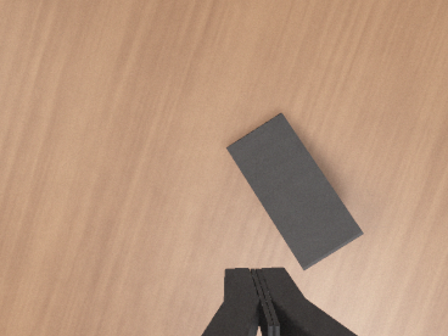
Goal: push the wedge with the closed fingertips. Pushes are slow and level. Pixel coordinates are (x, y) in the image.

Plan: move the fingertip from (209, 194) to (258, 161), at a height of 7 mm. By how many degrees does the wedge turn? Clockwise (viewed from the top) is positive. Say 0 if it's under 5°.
24

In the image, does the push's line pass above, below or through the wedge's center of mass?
Above it

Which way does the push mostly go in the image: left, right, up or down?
right
